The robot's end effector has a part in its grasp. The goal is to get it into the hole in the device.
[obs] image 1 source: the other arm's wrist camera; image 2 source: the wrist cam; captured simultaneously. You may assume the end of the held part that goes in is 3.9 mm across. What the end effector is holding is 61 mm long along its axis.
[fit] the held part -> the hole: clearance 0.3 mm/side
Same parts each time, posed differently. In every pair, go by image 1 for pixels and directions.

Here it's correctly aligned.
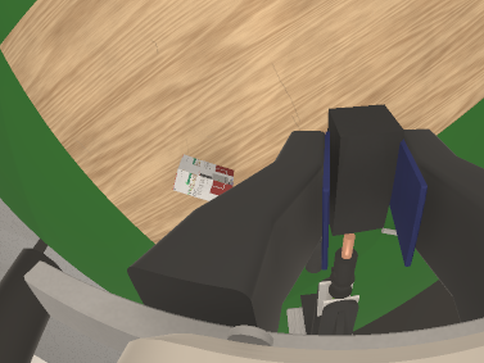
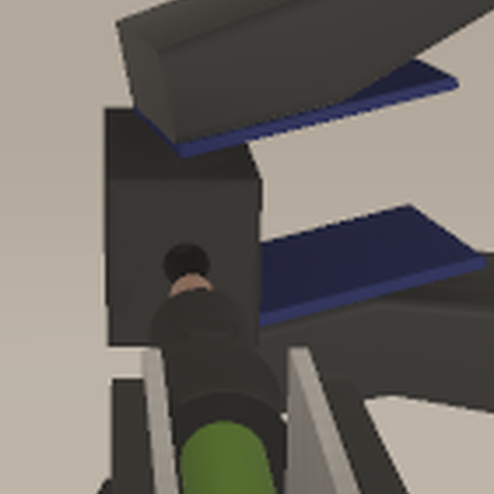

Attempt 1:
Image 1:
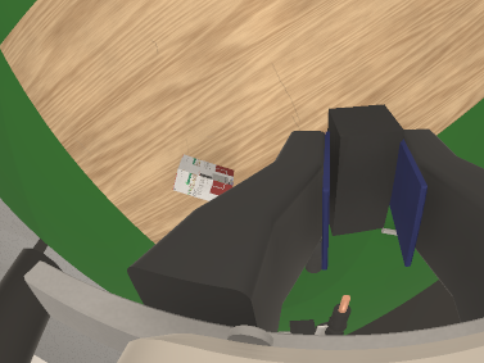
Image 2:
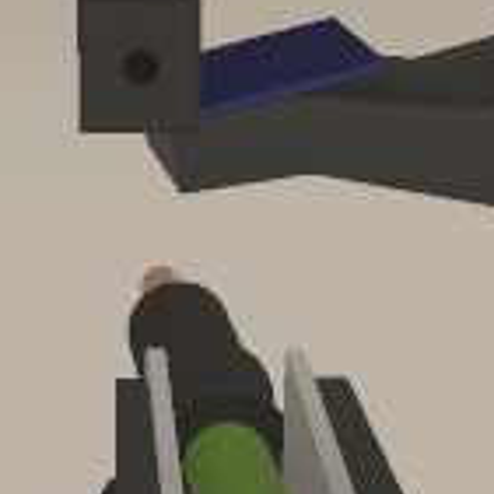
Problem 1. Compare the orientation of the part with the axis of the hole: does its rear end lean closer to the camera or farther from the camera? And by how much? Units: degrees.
Closer, 5°

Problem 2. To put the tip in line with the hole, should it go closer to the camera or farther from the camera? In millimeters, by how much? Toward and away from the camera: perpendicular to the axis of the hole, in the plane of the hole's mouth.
Closer, 1 mm

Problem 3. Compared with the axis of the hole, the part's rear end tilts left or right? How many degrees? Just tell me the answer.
Left, 3°

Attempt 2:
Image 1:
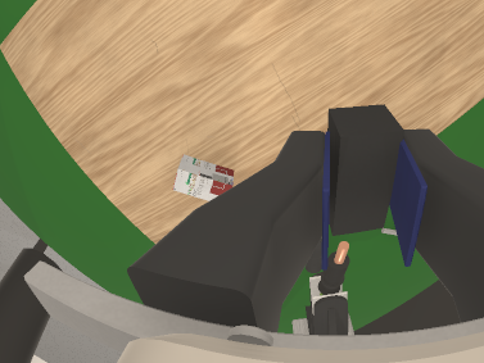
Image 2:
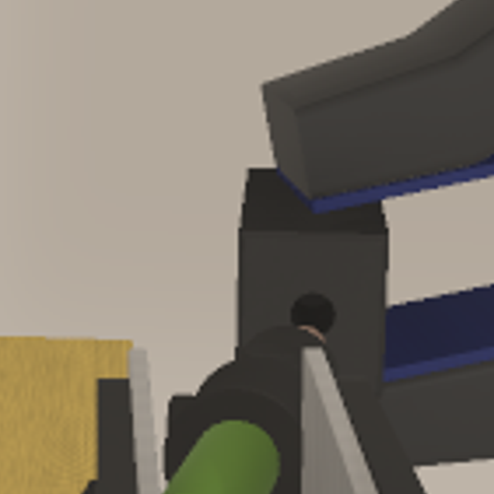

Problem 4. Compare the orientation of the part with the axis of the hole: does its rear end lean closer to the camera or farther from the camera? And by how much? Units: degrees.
Farther, 5°

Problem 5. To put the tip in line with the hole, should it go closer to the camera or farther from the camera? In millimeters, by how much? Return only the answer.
Closer, 1 mm

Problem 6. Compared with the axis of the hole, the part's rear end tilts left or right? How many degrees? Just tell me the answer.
Left, 5°

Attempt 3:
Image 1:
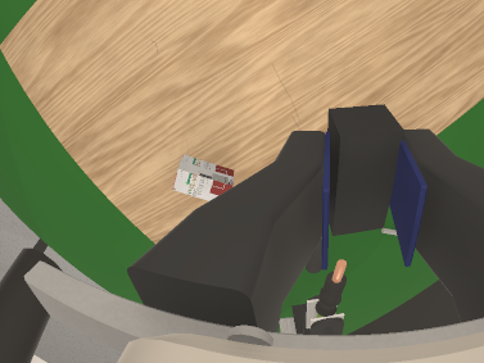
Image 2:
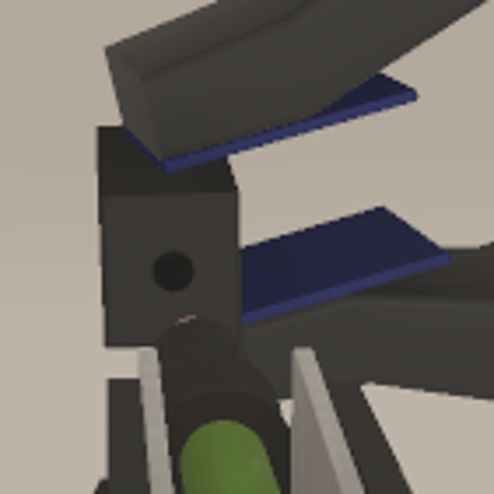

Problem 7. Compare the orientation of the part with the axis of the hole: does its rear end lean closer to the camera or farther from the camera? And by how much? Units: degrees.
Closer, 2°

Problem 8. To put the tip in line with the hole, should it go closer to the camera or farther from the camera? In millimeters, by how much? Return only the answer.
Farther, 1 mm

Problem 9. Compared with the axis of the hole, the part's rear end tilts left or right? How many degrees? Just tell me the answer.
Left, 5°

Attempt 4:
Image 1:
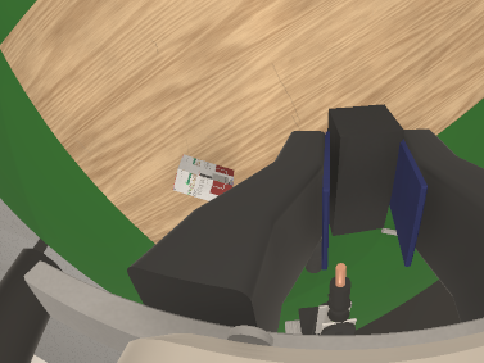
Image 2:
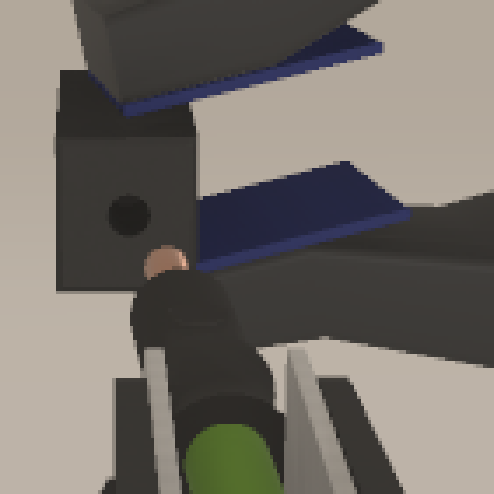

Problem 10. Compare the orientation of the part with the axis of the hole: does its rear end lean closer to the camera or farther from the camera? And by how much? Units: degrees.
Closer, 3°

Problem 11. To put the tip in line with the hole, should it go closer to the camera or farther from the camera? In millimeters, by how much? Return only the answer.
Farther, 3 mm

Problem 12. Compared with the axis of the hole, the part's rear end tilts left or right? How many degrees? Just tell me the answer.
Right, 4°

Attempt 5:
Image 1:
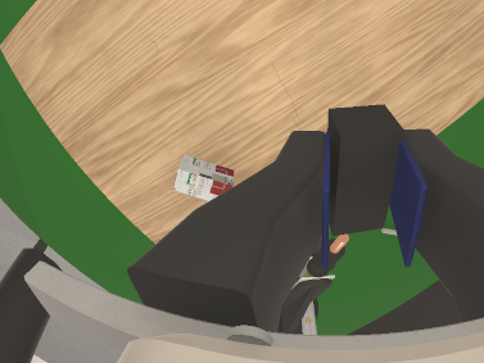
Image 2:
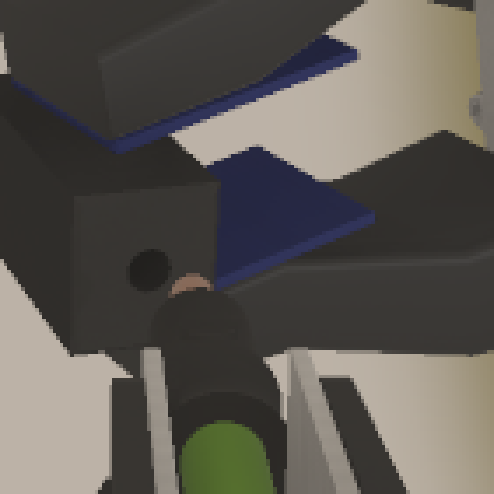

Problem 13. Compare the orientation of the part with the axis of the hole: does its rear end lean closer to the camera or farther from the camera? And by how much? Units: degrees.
Farther, 15°

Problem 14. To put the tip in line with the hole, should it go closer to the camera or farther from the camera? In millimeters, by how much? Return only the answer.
Farther, 1 mm

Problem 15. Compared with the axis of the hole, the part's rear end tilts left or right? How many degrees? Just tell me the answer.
Left, 14°
